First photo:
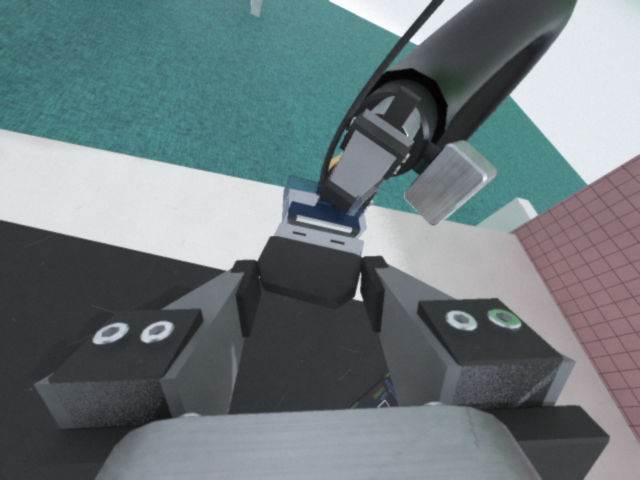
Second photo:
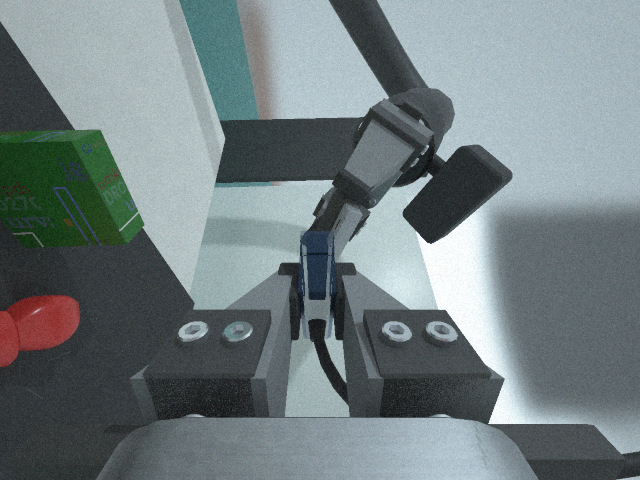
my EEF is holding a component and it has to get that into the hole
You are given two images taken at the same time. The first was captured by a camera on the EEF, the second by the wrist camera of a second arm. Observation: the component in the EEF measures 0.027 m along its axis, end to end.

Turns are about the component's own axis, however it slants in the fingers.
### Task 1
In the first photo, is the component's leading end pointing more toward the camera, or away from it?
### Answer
Away

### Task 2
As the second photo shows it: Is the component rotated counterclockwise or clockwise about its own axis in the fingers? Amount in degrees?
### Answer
2 degrees clockwise

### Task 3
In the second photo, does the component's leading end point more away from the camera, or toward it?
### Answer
Toward
